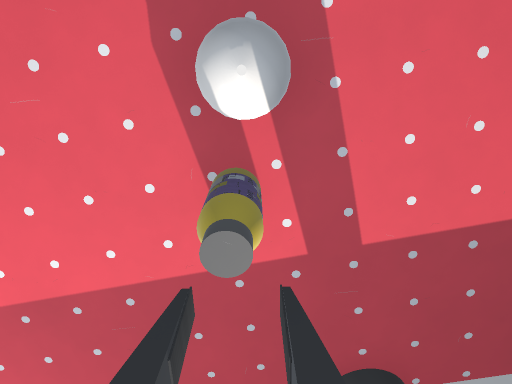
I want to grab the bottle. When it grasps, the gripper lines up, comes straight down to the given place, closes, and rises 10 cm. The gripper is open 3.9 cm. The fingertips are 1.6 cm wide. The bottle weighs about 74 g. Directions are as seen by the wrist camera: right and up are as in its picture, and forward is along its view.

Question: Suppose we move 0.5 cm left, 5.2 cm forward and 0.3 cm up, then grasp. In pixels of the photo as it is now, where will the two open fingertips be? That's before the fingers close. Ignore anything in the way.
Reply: (201, 266) and (264, 265)

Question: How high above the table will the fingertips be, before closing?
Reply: 7.1 cm

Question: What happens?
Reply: It slips out as the fingers close.

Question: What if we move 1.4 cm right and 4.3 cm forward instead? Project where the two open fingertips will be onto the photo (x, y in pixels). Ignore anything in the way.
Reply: (232, 275) and (298, 273)

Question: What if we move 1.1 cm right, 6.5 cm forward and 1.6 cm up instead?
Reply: (230, 241) and (289, 240)

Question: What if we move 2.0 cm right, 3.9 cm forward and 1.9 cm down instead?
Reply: (242, 309) and (309, 308)

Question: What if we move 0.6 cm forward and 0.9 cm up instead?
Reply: (196, 277) and (278, 275)

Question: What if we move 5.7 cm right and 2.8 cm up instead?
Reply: (319, 239) and (405, 237)

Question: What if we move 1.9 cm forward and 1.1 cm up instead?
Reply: (201, 266) and (277, 265)

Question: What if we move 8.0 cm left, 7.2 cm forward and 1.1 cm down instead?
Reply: (98, 279) and (155, 278)

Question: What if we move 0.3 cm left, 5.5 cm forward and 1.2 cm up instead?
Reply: (206, 250) and (268, 249)
